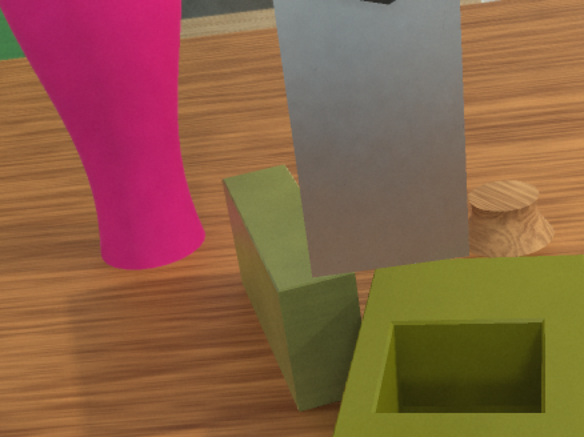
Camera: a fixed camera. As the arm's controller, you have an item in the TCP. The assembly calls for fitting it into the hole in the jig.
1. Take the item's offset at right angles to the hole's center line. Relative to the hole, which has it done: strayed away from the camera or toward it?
away
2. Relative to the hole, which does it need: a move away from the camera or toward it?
toward
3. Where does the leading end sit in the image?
[381, 226]
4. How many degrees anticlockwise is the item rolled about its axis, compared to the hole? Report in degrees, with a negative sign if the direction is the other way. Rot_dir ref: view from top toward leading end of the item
14
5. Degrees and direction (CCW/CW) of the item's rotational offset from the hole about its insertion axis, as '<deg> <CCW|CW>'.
14 CCW
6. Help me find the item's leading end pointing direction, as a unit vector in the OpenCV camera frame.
[0.12, 0.80, 0.59]
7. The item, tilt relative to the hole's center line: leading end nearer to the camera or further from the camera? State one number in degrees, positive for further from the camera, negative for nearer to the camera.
4
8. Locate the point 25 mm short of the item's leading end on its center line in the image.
[373, 146]
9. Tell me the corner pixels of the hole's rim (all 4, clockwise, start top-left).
[393, 322], [541, 319], [541, 410], [374, 411]
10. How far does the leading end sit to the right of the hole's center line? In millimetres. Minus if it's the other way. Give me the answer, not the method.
-19
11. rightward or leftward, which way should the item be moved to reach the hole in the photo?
rightward
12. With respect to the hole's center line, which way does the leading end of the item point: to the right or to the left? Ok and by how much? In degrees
1° left
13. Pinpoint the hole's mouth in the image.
[461, 363]
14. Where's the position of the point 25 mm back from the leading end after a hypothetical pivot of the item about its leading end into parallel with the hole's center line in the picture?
[371, 143]
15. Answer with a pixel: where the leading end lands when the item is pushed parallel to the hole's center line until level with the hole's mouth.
[397, 362]
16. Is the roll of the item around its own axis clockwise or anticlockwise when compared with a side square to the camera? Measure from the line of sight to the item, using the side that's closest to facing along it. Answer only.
Anticlockwise
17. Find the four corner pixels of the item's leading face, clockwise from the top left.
[302, 199], [442, 180], [469, 256], [312, 277]
